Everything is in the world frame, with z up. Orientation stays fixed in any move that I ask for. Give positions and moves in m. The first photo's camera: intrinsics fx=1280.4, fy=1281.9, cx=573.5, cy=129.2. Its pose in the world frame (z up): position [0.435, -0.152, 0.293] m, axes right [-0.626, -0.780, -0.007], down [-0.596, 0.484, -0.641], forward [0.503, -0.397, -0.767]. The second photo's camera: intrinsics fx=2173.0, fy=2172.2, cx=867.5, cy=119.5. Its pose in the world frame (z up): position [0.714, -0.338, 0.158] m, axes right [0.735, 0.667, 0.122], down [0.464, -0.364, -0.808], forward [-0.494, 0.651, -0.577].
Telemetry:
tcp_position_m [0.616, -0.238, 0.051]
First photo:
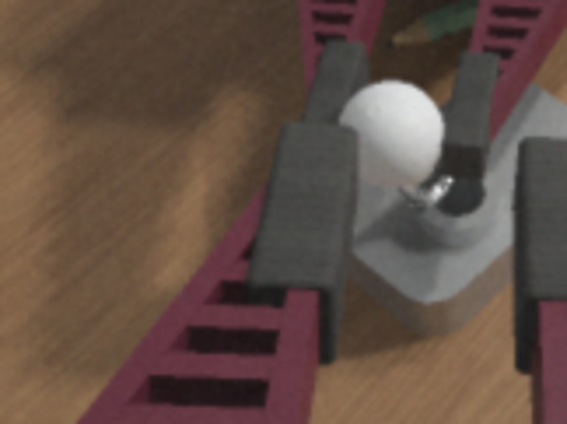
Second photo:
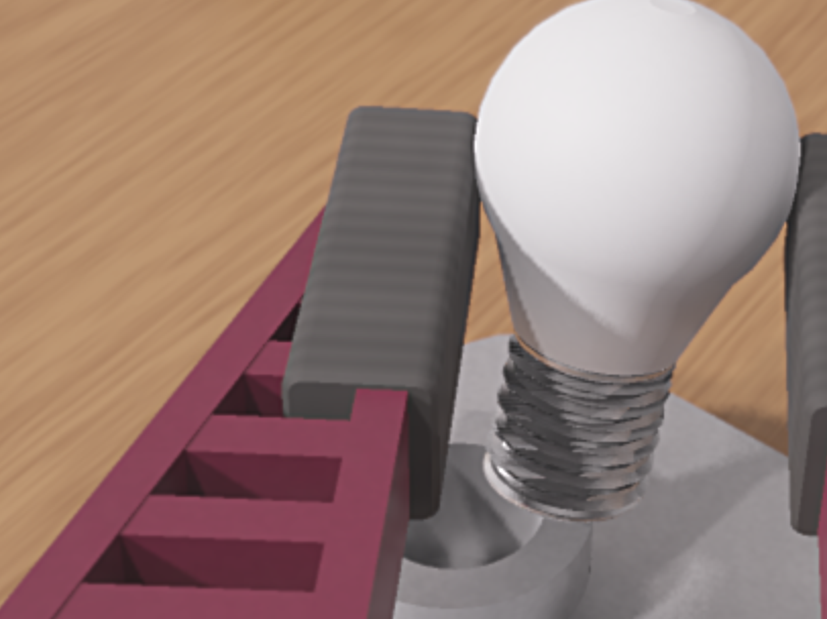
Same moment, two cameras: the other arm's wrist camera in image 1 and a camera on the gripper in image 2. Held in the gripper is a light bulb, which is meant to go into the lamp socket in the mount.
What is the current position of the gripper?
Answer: [0.616, -0.238, 0.051]
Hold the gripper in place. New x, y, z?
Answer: [0.616, -0.238, 0.051]
